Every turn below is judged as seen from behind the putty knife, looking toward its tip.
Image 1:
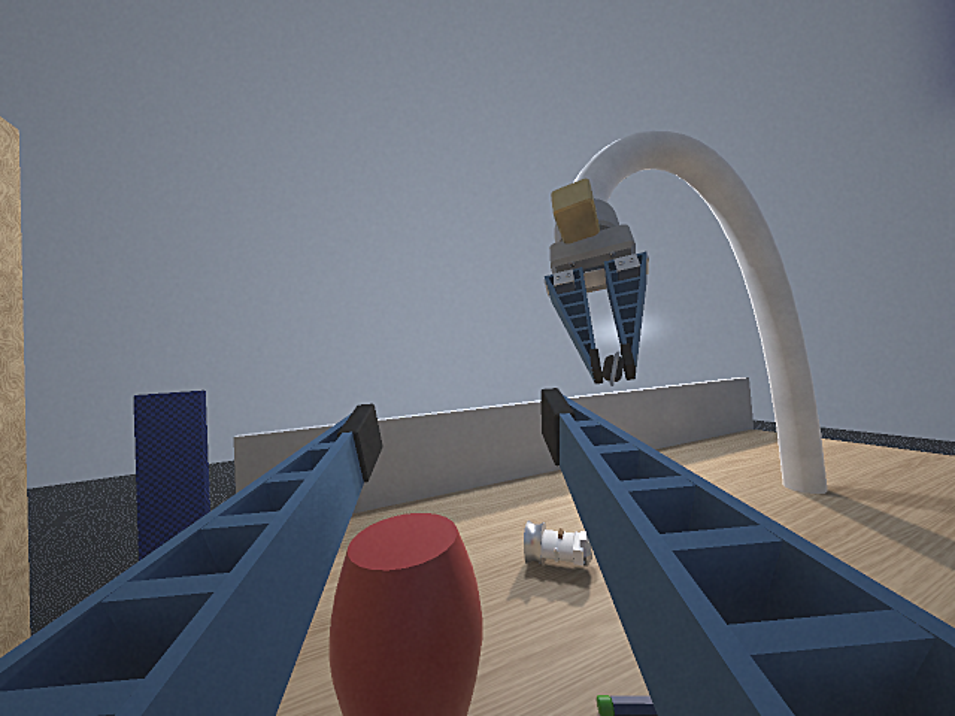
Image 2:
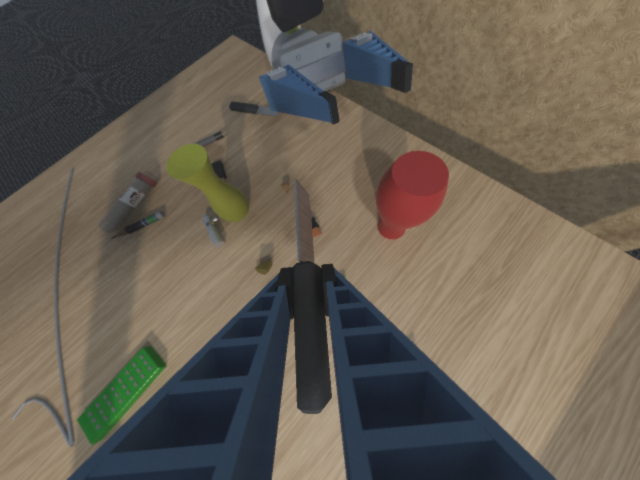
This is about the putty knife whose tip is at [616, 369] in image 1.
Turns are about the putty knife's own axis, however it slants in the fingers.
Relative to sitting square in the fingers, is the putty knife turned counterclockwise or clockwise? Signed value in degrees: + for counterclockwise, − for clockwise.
19
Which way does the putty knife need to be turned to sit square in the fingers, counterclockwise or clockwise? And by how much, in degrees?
19° clockwise
